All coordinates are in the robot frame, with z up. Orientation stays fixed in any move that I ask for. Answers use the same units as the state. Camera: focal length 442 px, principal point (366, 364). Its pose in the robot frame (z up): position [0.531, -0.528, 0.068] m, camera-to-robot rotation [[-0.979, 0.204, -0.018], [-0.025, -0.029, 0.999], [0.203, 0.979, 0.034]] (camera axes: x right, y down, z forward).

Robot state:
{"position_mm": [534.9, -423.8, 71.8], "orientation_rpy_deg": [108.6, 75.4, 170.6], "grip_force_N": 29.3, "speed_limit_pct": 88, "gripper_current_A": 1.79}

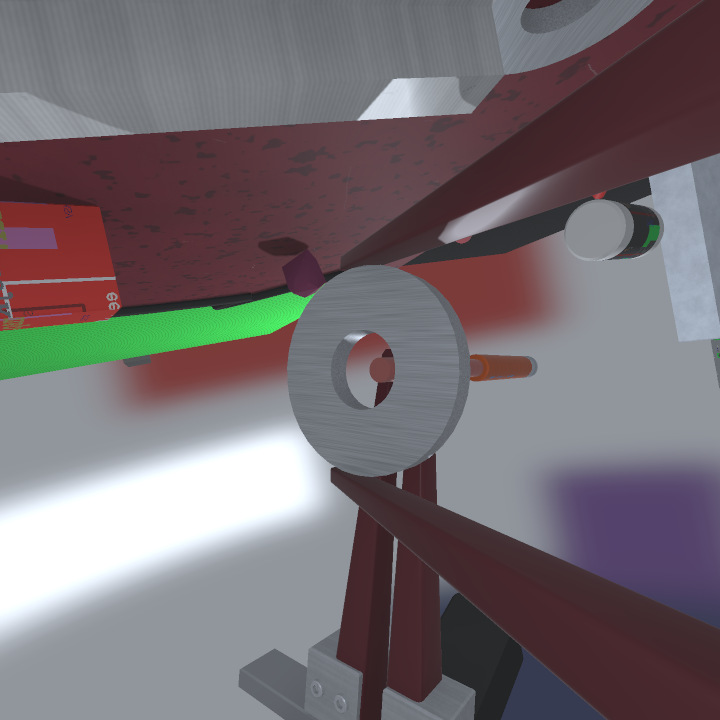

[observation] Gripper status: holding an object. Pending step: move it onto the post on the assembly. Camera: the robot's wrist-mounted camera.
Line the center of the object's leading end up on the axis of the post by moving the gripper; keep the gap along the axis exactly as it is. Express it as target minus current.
[1.1, 0.8, -0.3]
